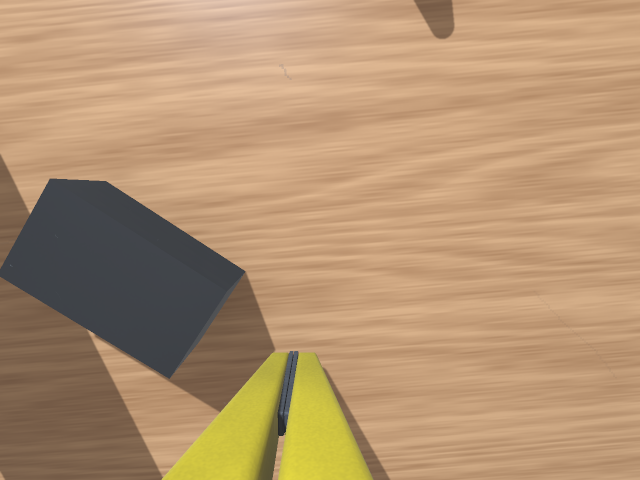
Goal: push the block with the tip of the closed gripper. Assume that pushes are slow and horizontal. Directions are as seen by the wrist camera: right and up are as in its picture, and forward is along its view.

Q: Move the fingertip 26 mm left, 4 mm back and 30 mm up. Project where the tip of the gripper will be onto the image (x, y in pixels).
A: (217, 279)

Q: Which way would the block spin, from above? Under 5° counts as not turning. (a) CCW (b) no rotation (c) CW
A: a

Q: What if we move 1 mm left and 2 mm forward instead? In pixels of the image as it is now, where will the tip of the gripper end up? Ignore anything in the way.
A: (291, 357)
